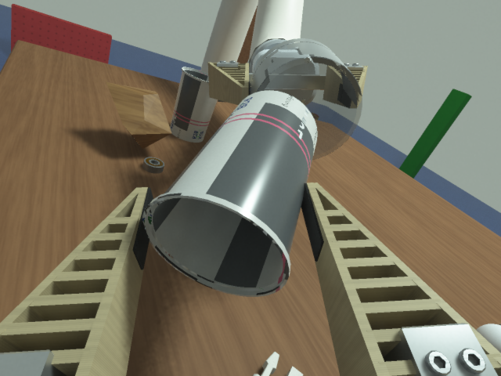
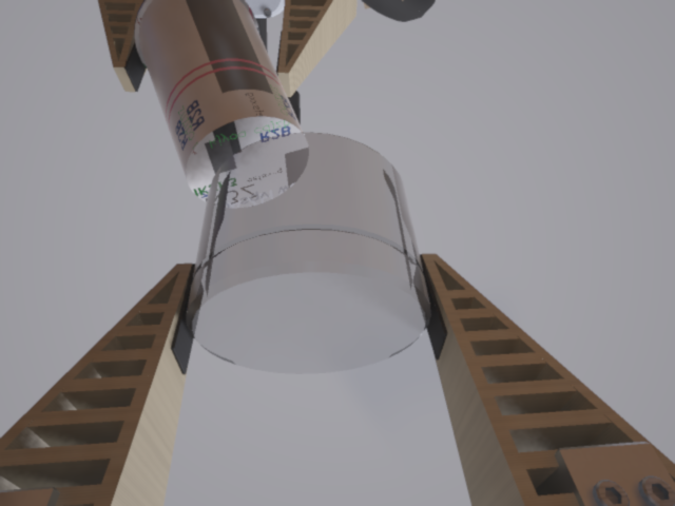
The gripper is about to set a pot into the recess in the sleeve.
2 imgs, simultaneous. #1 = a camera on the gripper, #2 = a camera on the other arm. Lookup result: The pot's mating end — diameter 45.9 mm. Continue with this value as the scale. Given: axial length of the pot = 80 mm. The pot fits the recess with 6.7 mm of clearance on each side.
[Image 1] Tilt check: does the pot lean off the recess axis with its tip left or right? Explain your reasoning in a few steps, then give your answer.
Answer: Tip at [273, 131]
50 mm back along its center line: [241, 195]
If it were straight, that would be at [283, 190]
The difference has a component of 42.7 px left
At about 2.43 px/mm, that's 42.7 / 2.43 = 17.6 mm
Its back end leans asin(17.6 / 50) = 21° that way, so its tip points right
=> right
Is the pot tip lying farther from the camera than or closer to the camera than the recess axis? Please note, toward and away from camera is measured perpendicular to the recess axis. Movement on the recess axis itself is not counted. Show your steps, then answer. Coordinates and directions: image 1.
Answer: Image 1: tip at [273, 131], recess at [306, 115]
Image 2: tip at [250, 167], recess at [309, 211]
Let g be the gap along the axis, d the offset away from image 1's camera, and s the offset to the right in image 1
s ≈ -19.7 mm
In image 1 it looks 1.2 mm out along the axis: 0.45 g + 0.89 d + 0.11 s = 1.2
In image 2 it looks 16.5 mm out along the axis: 0.75 g + 0.63 d - 0.22 s = 16.5
Solving: g = 22.7 mm, d = -7.7 mm
=> closer
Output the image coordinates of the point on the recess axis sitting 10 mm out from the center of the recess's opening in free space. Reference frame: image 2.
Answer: [308, 190]
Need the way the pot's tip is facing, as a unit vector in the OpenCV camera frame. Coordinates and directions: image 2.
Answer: [0.38, 0.81, -0.44]
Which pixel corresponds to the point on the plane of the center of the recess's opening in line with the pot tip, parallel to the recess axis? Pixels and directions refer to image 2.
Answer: [245, 214]
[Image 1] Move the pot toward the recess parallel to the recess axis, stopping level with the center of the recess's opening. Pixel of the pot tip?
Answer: [270, 113]
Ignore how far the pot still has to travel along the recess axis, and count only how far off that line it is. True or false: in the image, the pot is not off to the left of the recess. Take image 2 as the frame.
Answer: False
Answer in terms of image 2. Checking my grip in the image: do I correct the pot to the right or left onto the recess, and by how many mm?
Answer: Right, 21.0 mm
